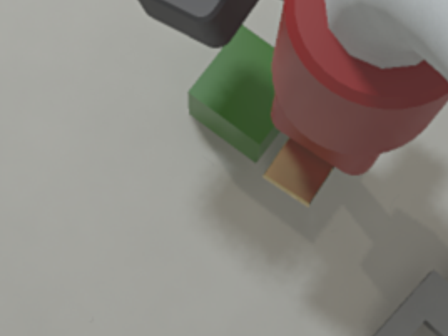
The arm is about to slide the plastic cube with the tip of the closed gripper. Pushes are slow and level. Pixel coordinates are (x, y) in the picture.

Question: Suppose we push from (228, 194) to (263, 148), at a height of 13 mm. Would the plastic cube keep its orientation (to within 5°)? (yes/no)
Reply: no

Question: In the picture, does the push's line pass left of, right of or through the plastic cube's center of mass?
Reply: Right of it

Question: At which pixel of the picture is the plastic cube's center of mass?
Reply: (248, 95)

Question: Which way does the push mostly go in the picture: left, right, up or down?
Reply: up
